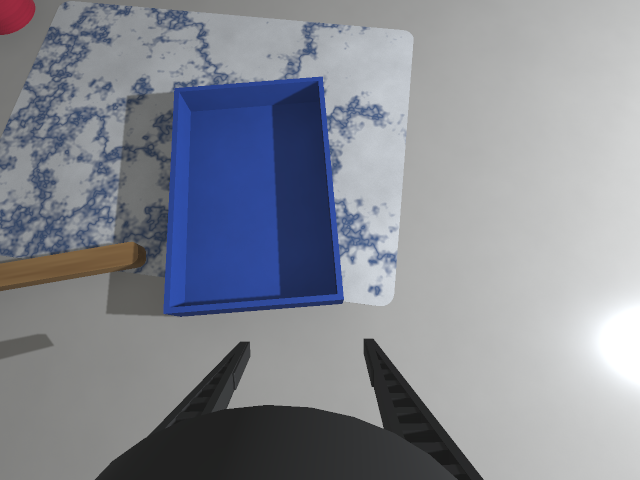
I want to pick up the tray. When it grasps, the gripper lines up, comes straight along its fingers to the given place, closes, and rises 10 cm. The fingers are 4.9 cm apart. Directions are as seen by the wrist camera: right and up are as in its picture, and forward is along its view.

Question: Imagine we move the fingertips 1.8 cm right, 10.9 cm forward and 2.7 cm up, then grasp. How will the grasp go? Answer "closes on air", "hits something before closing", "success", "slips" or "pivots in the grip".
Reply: success

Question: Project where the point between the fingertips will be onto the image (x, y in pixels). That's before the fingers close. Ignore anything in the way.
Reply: (336, 266)

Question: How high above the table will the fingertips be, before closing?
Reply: 1.1 cm
